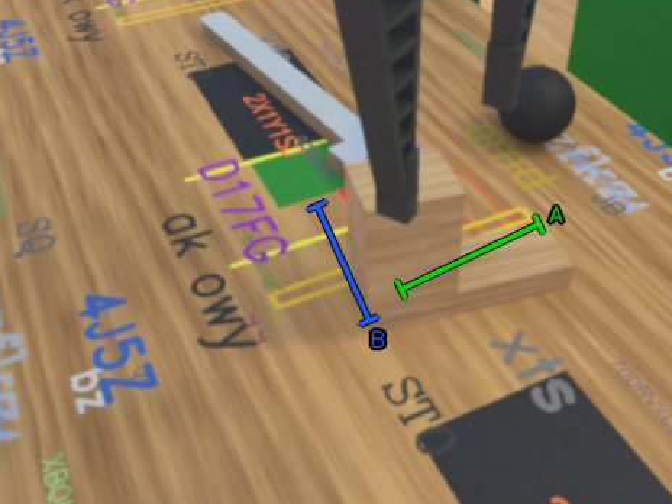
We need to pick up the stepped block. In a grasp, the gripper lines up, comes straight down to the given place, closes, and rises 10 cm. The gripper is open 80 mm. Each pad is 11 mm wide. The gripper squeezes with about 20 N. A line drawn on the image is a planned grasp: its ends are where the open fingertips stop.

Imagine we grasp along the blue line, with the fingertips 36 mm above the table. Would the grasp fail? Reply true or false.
true
